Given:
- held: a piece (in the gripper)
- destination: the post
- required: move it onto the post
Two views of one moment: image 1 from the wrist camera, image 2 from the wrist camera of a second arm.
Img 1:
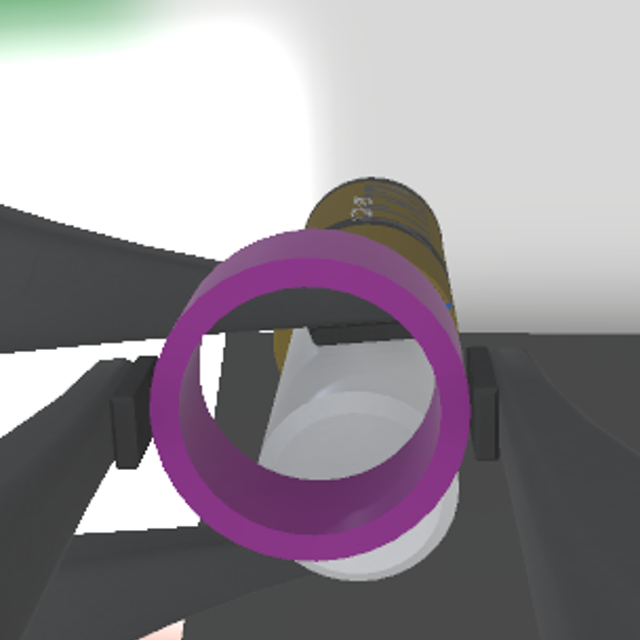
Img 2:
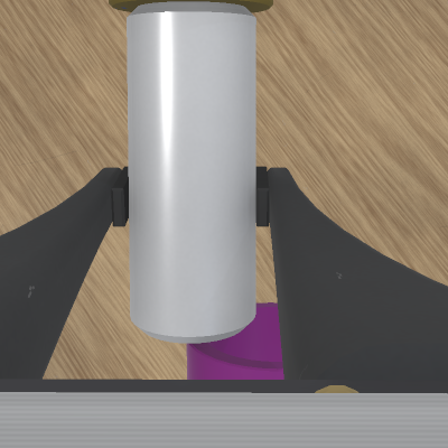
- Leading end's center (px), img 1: [317, 369]
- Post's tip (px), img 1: [356, 494]
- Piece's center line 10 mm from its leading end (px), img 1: [312, 398]
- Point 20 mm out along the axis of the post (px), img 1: [351, 573]
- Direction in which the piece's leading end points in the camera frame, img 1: [0.03, -0.23, 0.97]
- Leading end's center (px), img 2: [274, 331]
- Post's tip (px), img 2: [193, 322]
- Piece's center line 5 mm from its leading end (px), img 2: [274, 356]
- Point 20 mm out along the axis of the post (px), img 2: [194, 419]
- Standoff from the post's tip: 0 mm
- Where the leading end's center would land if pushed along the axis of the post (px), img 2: [274, 330]
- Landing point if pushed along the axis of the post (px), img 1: [317, 369]

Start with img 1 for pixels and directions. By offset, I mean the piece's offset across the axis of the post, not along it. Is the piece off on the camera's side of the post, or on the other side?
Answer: the camera's side

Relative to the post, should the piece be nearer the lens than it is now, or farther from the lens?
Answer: Farther

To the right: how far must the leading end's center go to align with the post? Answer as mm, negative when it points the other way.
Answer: 6

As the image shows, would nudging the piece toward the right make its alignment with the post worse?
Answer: No

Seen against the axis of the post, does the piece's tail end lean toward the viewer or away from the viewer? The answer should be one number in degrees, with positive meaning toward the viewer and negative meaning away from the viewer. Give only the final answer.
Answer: 0
